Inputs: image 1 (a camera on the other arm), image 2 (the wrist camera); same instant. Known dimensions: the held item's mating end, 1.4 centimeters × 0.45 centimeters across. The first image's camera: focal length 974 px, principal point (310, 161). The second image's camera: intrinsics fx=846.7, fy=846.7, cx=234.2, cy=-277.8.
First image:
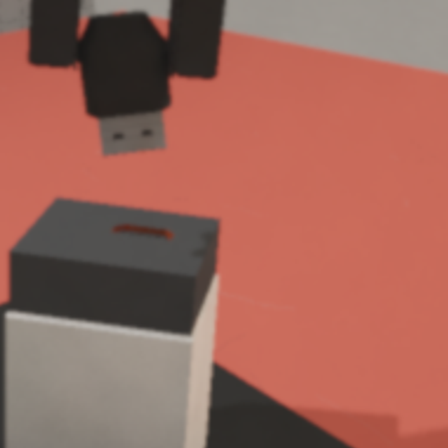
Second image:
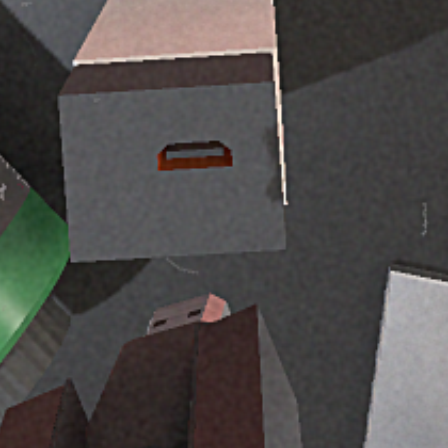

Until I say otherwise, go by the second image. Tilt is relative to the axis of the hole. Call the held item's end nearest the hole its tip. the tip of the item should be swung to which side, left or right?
left

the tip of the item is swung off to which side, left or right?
right

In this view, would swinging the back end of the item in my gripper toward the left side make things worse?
Yes

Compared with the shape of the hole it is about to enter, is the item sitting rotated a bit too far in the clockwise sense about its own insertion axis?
No

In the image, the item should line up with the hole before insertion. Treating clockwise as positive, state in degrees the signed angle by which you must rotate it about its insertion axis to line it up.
+18°

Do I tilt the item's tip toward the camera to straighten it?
No.

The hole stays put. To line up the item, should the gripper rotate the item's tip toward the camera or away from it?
Rotate the tip 2° away from the camera.

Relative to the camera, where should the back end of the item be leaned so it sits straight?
Toward the camera

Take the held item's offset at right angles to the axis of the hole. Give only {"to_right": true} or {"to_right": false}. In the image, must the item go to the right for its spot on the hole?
{"to_right": false}

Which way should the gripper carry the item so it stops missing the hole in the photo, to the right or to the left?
It should carry it to the left.

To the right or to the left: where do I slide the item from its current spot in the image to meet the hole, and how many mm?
To the left, 2.8 mm

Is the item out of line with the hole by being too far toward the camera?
No

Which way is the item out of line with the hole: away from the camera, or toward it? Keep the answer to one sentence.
It is out of line away from the camera.
